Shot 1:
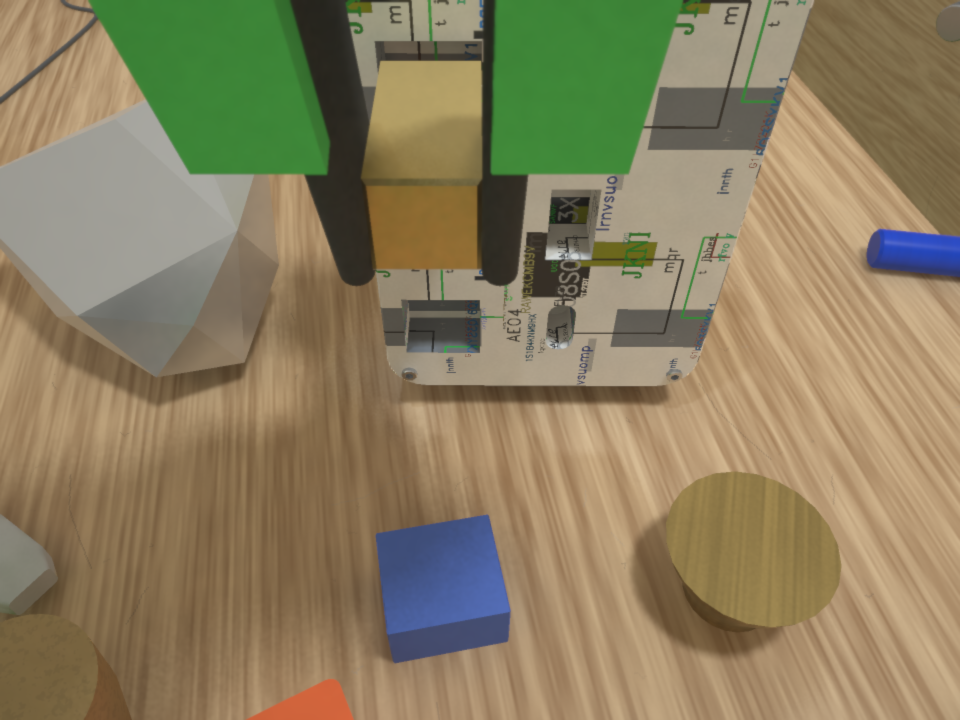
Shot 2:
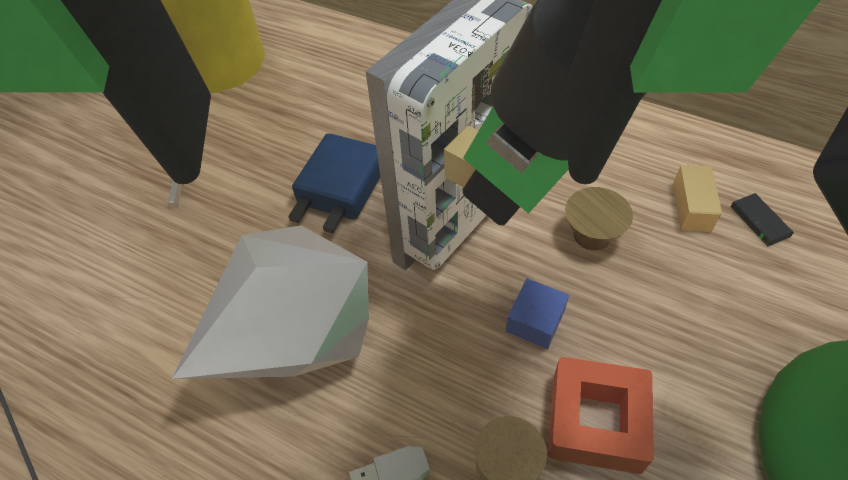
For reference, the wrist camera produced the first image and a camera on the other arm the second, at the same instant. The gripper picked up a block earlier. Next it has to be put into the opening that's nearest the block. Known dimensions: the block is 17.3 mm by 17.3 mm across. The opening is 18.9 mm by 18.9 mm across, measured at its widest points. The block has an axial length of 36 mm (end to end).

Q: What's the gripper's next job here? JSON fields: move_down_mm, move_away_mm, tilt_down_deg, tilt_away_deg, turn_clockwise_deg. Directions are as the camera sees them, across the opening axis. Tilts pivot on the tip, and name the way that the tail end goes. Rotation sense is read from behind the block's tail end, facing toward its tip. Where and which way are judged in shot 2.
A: {"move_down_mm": 0.6, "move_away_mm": -0.4, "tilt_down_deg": 0, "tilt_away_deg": 0, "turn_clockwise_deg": 0}
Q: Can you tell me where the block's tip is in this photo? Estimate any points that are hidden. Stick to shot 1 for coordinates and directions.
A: (433, 104)
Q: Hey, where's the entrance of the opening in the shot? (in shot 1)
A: (430, 90)
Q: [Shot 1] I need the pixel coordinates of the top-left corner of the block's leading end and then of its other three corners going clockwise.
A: (385, 62), (476, 62), (476, 142), (392, 142)
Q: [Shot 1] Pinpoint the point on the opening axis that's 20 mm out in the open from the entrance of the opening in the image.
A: (425, 152)
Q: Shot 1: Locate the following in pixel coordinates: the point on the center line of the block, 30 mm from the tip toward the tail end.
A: (425, 206)
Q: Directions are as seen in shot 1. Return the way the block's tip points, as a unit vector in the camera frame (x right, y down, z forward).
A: [0.00, -0.74, 0.67]
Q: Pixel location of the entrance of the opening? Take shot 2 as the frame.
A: (445, 146)
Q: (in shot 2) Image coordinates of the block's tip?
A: (455, 150)
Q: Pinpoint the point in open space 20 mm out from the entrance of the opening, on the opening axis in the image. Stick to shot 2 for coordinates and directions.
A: (483, 167)
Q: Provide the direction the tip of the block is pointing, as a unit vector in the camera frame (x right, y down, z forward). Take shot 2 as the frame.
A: [-0.79, -0.48, 0.39]
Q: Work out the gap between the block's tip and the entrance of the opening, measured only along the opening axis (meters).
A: 0.005 m
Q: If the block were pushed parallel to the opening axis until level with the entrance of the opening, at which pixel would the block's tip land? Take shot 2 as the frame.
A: (446, 146)
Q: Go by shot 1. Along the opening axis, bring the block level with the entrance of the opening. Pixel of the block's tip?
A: (434, 90)
